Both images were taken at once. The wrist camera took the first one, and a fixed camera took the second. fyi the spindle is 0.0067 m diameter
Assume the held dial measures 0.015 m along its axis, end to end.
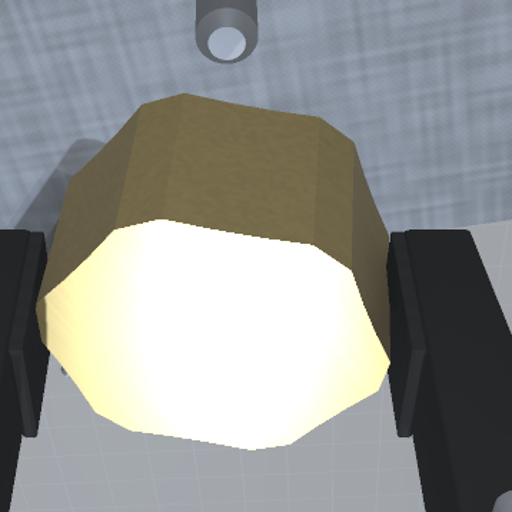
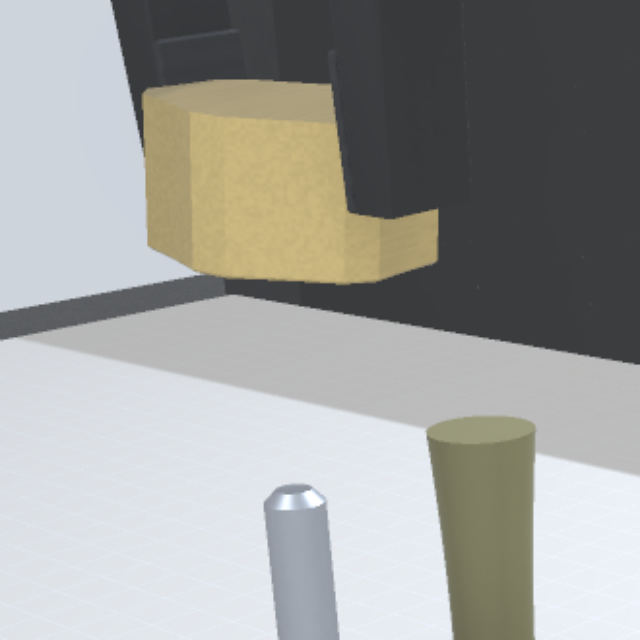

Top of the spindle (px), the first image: (226, 43)
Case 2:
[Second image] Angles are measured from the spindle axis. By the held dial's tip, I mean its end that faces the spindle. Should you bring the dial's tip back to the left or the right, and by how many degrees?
The right, 5°
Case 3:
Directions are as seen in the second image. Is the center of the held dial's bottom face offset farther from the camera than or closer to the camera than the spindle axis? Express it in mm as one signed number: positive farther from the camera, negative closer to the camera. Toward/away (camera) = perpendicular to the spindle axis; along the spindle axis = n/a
2
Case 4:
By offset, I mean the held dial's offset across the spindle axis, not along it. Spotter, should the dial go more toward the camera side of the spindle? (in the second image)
Yes
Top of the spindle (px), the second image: (293, 489)
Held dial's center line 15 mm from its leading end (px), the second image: (294, 103)
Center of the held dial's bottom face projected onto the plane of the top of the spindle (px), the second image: (317, 483)
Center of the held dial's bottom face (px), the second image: (294, 252)
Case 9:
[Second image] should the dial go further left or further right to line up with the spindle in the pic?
further left
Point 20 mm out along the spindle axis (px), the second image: (274, 303)
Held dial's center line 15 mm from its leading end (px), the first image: (211, 345)
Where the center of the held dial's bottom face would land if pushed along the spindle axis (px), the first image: (226, 68)
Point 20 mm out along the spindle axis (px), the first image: (228, 161)
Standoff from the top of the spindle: 25 mm
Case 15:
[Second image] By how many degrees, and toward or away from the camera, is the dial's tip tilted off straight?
3 degrees, away from the camera.
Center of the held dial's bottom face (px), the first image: (227, 221)
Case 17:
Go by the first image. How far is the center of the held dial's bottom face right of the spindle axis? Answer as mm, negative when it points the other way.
0
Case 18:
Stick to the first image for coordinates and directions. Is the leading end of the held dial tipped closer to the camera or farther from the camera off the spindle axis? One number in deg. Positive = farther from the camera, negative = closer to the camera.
-3
